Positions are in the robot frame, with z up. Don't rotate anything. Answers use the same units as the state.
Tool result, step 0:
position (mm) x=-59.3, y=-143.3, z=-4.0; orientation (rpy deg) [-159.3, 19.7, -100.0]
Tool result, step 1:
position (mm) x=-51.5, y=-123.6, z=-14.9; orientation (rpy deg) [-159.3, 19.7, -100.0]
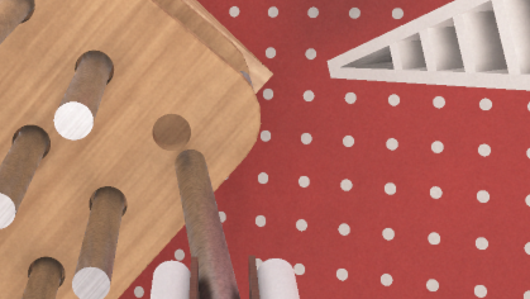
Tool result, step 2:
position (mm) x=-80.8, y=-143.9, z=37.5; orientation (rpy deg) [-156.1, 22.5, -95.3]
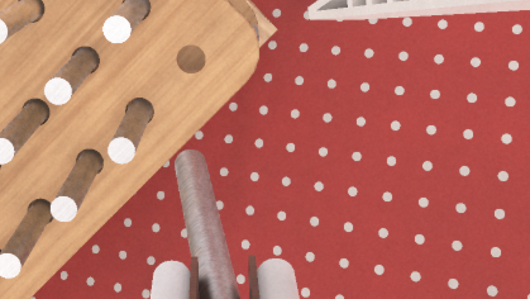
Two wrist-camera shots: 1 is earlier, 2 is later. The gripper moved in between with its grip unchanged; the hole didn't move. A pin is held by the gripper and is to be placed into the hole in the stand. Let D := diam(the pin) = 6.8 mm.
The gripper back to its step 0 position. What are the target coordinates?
x=-59.3, y=-143.3, z=-4.0
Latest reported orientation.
[-156.1, 22.5, -95.3]
